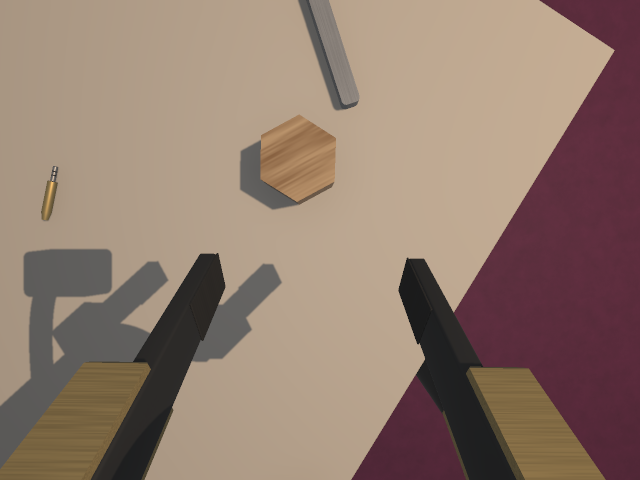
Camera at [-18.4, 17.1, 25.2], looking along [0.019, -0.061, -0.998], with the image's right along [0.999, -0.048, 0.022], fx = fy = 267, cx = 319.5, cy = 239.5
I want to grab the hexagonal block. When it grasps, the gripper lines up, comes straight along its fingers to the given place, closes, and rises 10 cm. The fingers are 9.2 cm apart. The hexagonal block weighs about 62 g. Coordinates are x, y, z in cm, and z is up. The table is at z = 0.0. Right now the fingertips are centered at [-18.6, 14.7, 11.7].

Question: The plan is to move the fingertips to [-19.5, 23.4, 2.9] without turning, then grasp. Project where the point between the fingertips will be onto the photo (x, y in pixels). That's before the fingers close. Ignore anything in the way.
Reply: [297, 148]

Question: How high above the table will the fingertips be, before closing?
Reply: 2.9 cm

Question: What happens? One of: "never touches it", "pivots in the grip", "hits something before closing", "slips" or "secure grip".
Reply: secure grip

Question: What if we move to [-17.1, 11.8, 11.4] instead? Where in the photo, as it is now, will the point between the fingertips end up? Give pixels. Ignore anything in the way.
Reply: [344, 323]

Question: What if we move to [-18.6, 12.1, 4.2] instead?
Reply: [315, 287]

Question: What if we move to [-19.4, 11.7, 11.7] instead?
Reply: [301, 330]

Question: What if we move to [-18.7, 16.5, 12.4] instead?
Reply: [308, 237]

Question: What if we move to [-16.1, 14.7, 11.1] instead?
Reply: [359, 268]

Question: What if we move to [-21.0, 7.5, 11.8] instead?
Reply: [274, 410]

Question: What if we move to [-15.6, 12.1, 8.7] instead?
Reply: [362, 301]

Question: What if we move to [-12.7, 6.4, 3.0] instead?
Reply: [387, 345]
